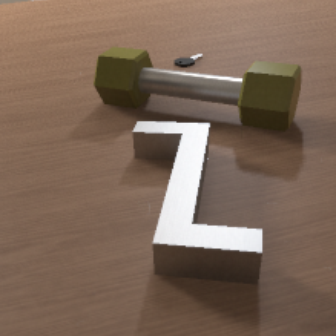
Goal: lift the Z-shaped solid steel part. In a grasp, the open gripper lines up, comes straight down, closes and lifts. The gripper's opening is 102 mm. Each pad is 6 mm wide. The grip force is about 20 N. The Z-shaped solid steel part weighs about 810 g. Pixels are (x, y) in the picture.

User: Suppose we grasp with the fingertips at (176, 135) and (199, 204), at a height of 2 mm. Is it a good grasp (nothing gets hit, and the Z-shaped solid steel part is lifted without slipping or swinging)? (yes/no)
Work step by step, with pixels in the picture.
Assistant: Way in: a finger hits the Z-shaped solid steel part at (200, 178).
Answer: no
